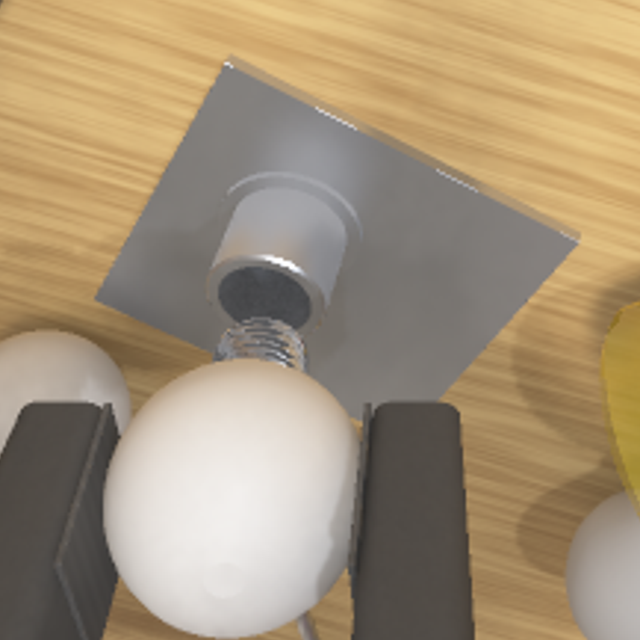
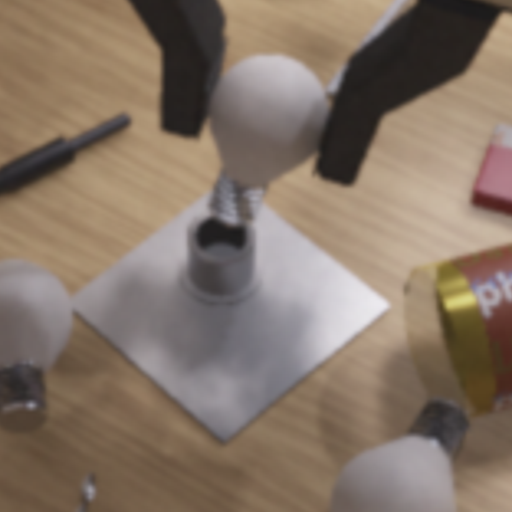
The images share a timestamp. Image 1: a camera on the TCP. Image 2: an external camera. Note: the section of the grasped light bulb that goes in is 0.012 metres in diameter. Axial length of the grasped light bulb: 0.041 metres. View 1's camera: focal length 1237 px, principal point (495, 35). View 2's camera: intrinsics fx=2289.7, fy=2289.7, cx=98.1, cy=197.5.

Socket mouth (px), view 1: (264, 301)
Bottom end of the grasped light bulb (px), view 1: (261, 359)
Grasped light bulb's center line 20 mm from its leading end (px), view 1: (246, 451)
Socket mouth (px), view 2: (221, 235)
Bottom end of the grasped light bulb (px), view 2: (230, 212)
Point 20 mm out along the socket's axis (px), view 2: (221, 182)
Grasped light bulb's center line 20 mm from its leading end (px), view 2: (257, 142)
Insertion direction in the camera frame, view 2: [0.04, 0.61, 0.79]
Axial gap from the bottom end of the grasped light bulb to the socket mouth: 9.6 mm
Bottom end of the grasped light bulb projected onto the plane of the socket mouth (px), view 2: (230, 237)
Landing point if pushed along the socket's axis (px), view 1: (281, 301)
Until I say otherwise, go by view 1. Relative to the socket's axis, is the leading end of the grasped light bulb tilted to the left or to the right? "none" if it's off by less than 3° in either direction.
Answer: Left
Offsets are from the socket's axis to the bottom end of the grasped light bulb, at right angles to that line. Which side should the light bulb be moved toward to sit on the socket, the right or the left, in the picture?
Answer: left
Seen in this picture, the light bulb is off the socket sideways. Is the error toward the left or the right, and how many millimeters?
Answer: Toward the right, 2.1 mm
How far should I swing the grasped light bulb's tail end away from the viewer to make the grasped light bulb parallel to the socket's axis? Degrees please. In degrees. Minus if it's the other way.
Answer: 23.5
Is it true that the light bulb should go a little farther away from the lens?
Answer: Yes
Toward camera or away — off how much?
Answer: 0.9 mm toward the camera.
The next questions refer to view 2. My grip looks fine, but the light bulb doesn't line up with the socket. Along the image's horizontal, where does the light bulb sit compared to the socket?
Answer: To the right of it.
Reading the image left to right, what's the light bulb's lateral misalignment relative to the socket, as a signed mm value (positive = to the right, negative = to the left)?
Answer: +2.2 mm
